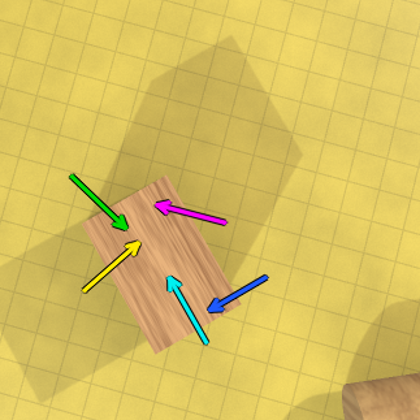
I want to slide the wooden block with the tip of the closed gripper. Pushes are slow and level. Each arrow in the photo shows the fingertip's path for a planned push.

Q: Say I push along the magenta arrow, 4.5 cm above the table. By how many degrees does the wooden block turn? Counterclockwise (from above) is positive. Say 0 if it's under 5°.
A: 25
